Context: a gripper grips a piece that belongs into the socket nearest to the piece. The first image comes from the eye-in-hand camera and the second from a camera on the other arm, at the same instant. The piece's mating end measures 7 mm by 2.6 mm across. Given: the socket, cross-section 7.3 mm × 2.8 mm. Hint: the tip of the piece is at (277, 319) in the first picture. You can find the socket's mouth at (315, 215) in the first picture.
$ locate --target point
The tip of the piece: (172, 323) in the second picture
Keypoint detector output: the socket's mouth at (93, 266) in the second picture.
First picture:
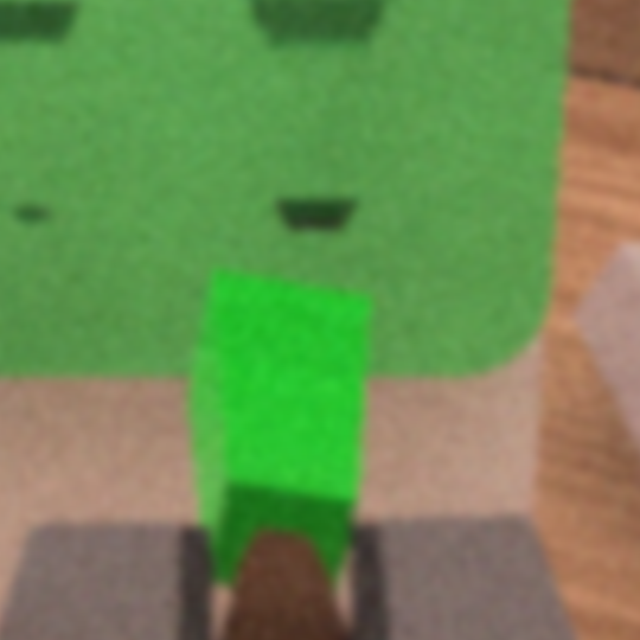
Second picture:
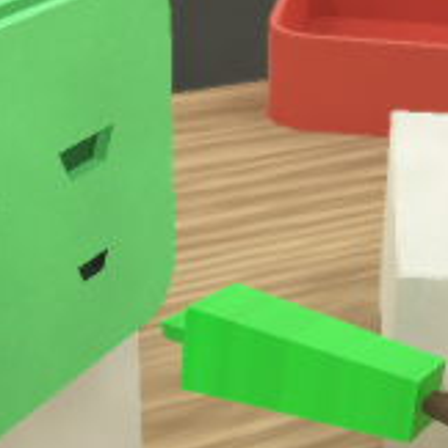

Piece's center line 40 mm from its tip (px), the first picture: (281, 558)
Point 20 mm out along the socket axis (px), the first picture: (320, 309)
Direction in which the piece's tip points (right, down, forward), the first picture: [0.00, -0.52, 0.85]
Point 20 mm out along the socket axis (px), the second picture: (216, 302)
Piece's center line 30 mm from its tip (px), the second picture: (371, 384)
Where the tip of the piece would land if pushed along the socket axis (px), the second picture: (80, 295)
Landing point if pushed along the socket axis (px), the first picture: (276, 248)

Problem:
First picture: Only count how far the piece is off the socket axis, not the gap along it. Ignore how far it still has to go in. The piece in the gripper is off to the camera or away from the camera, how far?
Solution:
Away from the camera, 2.9 mm.

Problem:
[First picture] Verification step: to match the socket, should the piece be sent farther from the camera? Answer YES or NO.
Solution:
NO

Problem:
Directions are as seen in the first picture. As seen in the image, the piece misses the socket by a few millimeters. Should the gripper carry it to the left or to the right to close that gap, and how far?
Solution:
To the right, 3.5 mm

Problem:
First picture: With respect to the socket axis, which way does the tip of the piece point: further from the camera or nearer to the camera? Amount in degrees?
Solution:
0.0°

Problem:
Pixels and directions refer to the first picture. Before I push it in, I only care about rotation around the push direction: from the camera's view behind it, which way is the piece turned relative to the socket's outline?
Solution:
Clockwise

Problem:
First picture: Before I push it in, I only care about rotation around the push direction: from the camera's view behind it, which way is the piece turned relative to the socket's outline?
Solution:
Clockwise

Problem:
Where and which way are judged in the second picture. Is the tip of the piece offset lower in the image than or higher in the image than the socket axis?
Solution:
Lower
